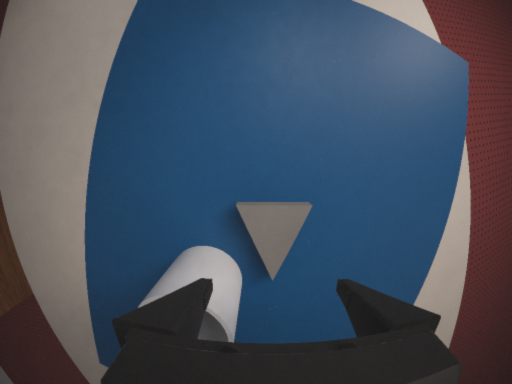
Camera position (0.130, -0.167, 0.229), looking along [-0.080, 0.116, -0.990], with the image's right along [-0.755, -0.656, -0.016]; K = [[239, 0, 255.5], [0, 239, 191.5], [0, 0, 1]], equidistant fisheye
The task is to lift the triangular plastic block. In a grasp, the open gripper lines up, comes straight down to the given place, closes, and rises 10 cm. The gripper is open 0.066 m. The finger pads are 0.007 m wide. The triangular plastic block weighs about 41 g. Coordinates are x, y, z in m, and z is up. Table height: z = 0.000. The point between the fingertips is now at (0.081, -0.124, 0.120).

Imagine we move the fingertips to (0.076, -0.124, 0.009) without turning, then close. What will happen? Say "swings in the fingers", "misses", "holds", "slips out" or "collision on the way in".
holds
